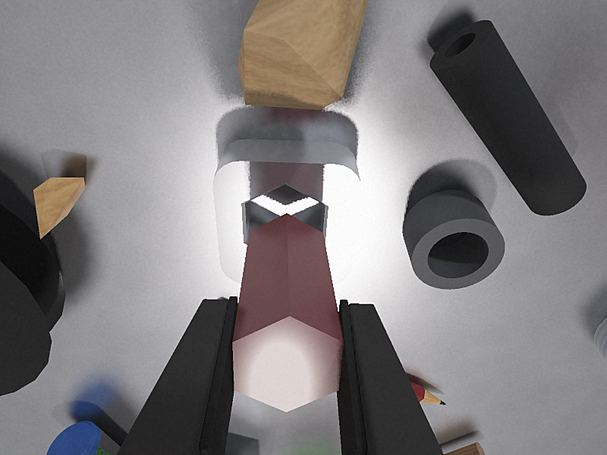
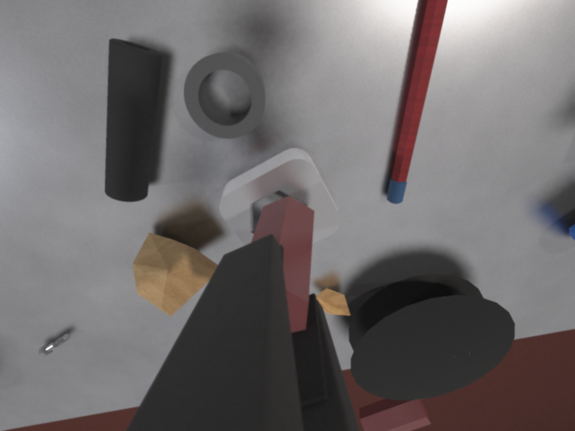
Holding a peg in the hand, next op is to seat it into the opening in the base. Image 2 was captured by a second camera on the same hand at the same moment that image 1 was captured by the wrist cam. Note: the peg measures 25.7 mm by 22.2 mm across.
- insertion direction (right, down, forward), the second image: [-0.07, -0.50, 0.86]
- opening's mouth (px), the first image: (284, 225)
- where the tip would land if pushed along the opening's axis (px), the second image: (287, 212)
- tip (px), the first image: (285, 251)
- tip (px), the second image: (288, 220)
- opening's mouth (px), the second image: (278, 218)
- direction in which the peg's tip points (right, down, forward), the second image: [0.11, -0.55, 0.83]
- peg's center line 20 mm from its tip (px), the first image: (286, 287)
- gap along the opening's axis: 7.0 mm
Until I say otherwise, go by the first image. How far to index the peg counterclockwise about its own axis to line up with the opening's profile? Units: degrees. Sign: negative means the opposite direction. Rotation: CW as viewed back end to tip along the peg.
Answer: 0
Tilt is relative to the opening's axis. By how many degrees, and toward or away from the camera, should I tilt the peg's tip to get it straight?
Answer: 10 degrees, toward the camera.
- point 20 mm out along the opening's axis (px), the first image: (282, 267)
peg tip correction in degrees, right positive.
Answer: 2
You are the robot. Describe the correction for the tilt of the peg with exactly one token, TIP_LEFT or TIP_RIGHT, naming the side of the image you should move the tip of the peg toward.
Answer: TIP_RIGHT
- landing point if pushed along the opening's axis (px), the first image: (286, 237)
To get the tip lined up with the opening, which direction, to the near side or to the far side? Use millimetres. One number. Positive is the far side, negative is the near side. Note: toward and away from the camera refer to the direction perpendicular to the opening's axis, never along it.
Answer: -4.8
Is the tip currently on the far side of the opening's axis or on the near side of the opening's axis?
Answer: far side
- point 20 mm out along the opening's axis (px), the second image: (280, 243)
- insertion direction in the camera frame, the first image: [0.00, -0.59, 0.81]
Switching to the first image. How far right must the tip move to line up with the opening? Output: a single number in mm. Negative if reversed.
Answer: -0.8
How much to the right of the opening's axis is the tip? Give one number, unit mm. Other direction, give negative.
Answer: 0.8
